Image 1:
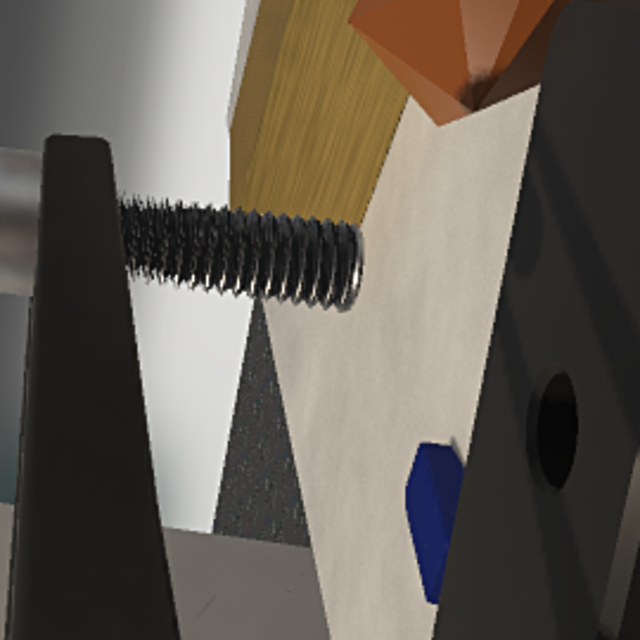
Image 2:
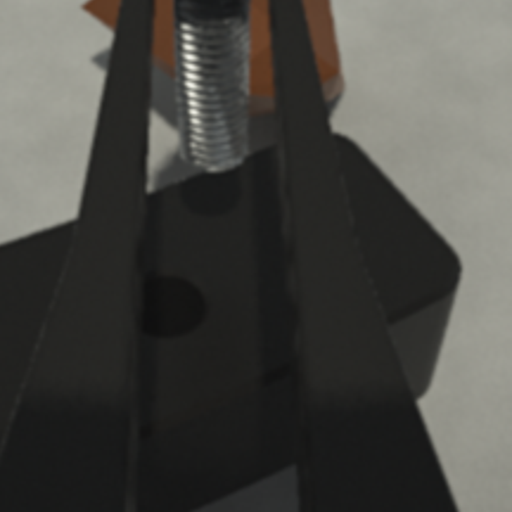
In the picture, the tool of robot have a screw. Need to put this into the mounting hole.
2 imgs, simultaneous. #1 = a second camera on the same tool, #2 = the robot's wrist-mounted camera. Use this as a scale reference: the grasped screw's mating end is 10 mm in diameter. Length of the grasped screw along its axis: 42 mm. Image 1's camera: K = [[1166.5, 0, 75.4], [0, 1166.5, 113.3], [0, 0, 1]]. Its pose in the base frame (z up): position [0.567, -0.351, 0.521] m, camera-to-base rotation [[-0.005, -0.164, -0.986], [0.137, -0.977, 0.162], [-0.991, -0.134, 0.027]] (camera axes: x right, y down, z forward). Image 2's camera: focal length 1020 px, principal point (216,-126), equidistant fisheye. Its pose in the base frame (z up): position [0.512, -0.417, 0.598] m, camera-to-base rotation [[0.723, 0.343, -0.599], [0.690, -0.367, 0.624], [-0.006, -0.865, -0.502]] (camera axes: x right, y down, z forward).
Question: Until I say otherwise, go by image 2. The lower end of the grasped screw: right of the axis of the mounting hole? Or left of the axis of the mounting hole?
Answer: Right

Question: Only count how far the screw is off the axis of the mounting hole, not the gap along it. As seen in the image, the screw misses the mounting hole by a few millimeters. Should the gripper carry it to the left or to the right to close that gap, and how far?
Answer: To the left, 7.6 mm

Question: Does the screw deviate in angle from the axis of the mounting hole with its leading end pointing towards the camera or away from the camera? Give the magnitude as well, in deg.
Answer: 0°

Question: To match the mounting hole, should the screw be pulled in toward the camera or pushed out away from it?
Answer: Pulled in

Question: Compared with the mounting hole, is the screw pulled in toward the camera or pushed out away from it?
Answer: Pushed out
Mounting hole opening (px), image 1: (550,428)
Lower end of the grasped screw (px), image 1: (353,267)
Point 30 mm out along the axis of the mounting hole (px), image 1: (258,387)
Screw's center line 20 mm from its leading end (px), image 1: (168,242)
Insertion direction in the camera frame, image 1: [0.99, 0.13, -0.03]
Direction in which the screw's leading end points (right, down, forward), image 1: [0.99, 0.13, -0.03]
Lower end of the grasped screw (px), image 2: (213,148)
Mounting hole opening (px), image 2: (166,302)
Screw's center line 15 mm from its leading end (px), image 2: (212,70)
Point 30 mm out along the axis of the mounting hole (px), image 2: (157,166)
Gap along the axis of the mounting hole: 20.8 mm
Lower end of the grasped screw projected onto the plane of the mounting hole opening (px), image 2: (214,240)
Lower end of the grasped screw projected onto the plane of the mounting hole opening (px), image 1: (547,294)

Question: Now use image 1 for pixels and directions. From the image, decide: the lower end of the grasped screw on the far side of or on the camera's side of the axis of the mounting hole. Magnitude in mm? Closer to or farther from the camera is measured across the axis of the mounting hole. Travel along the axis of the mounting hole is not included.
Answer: 3.4 mm to the far side

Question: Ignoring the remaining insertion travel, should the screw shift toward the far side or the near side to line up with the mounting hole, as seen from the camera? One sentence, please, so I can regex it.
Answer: It should shift toward the near side.
